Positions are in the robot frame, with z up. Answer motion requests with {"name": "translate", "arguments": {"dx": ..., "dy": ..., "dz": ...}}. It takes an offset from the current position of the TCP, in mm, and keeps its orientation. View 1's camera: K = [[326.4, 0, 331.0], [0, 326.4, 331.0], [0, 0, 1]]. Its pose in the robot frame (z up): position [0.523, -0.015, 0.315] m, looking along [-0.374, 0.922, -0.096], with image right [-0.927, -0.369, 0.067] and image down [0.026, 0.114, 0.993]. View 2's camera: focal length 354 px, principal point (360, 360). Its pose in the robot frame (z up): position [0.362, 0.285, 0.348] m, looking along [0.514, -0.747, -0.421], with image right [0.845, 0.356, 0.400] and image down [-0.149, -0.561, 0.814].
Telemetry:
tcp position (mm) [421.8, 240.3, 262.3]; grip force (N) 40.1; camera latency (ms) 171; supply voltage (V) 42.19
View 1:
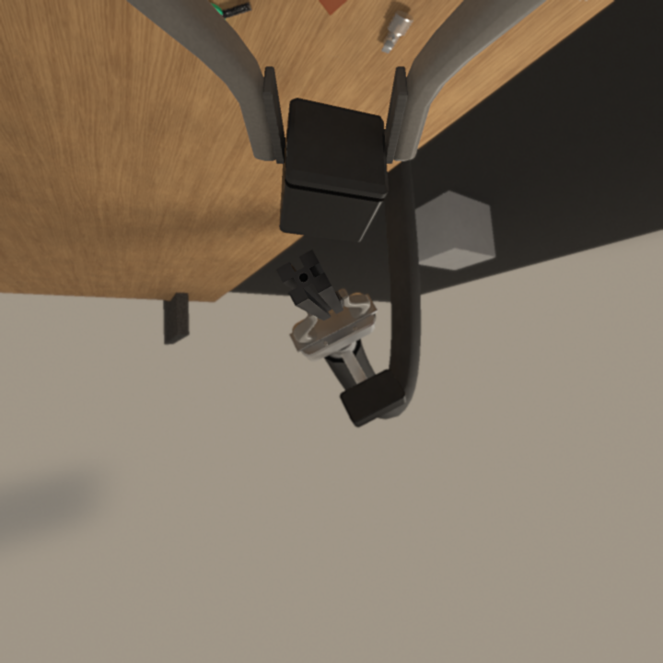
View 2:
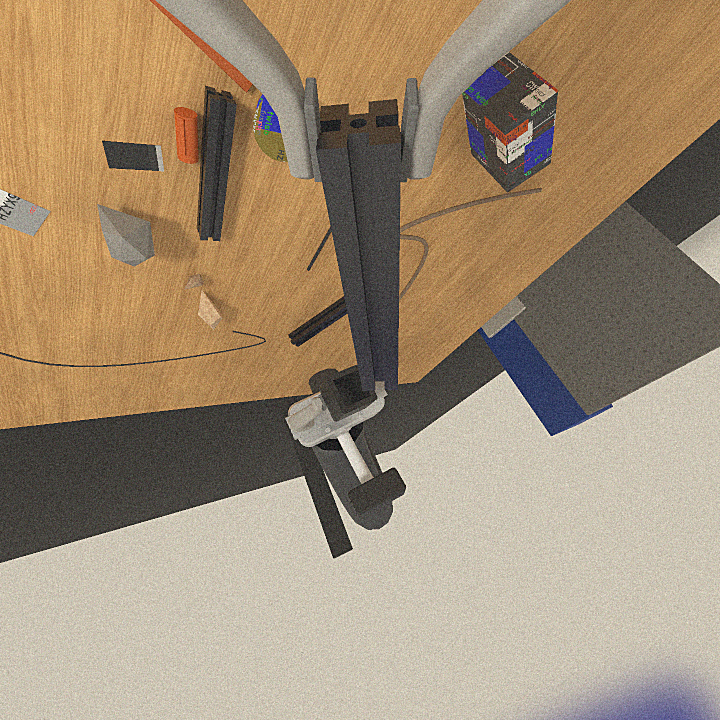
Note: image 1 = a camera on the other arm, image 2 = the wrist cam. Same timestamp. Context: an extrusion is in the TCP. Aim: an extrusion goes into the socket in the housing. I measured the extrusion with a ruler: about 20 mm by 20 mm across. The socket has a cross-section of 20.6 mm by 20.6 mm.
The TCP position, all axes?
[421.8, 240.3, 262.3]

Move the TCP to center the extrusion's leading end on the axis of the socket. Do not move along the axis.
{"name": "translate", "arguments": {"dx": -0.8, "dy": 1.2, "dz": -6.5}}
